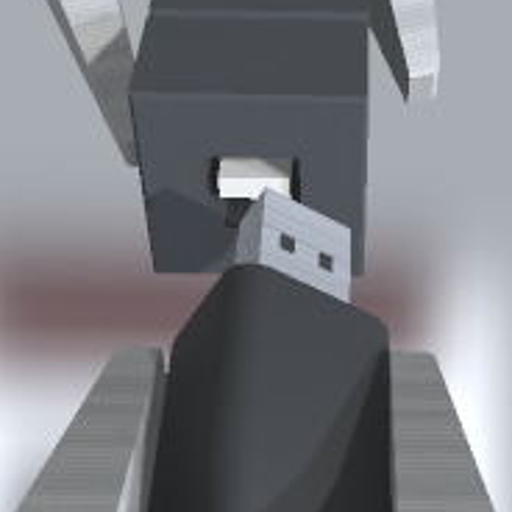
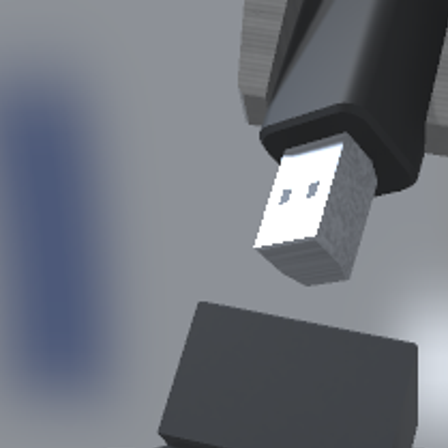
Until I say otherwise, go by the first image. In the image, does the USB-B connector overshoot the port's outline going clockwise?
Yes.
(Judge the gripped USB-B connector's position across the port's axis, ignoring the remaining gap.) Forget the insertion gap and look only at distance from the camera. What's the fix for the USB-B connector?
Move it away from the camera.
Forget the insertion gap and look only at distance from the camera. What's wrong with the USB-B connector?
Too close to the camera.
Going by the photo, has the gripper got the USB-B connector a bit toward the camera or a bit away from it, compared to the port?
A bit toward the camera, 2.7 mm.
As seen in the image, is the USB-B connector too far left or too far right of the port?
Too far right
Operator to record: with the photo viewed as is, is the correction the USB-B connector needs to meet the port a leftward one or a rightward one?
Leftward
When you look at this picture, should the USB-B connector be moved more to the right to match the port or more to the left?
left
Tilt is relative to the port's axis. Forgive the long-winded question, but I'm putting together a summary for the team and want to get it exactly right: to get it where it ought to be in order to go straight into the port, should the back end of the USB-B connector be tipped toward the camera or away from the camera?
Toward
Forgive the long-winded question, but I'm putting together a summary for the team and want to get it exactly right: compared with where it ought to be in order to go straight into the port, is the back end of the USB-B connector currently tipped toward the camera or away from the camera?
Away
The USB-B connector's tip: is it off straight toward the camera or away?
Toward, by 2°.
